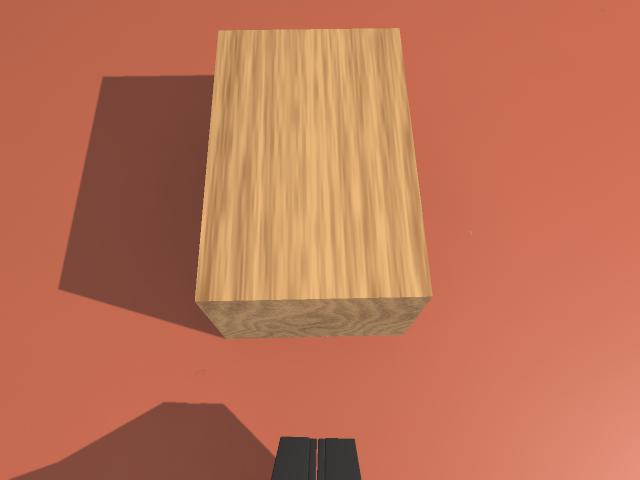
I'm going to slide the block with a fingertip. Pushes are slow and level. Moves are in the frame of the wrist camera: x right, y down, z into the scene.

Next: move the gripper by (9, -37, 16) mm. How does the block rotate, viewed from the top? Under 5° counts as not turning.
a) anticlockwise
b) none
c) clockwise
a
